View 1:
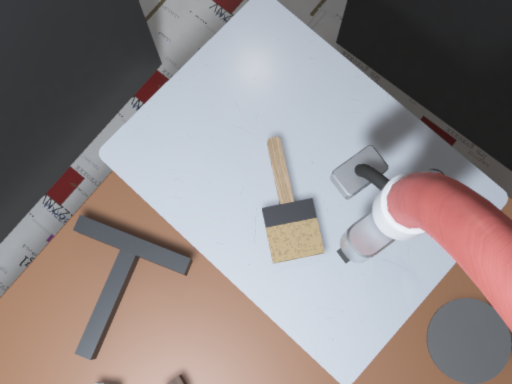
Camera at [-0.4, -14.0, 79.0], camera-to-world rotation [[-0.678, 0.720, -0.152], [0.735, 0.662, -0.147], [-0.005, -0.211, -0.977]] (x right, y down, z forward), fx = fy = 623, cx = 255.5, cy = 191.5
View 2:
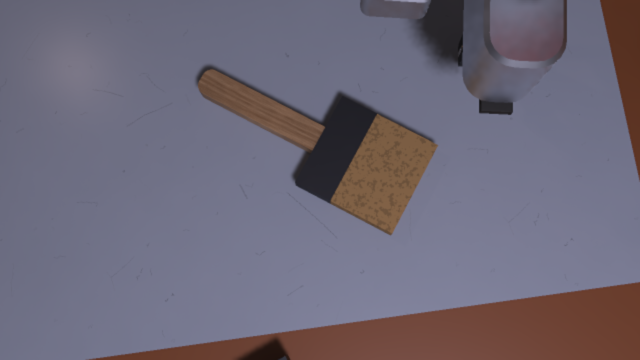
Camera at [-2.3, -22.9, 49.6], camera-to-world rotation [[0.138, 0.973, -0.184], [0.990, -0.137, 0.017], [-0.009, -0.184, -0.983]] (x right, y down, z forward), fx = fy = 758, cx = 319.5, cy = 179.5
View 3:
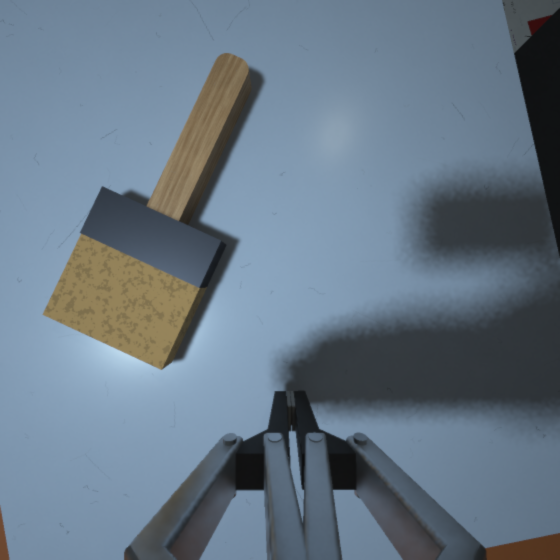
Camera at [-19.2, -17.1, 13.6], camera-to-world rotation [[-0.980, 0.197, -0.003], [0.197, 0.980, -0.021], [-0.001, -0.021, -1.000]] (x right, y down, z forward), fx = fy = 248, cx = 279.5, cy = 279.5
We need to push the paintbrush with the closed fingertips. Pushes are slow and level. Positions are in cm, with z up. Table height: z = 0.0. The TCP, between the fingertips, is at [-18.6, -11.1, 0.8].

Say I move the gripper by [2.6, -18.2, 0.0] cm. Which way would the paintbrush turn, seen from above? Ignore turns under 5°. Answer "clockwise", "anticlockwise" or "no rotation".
anticlockwise

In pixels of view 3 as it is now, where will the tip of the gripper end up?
[173, 70]

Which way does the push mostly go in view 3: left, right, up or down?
up

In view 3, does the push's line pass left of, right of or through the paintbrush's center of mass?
Right of it

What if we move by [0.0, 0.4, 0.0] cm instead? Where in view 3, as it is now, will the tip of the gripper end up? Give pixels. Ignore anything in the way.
[291, 410]

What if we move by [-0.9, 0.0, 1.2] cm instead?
[309, 410]
